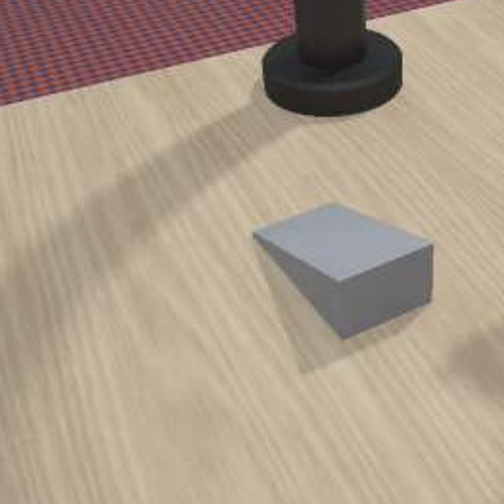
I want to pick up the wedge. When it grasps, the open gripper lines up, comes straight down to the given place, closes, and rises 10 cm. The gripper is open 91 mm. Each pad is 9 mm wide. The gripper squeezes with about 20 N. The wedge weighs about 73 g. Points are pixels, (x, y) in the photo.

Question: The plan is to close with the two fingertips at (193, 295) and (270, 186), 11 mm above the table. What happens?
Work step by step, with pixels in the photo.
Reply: Way in: clear.
Between the pads: nothing. They close 7 mm short of it.
Answer: The fingers miss it, and close on air.
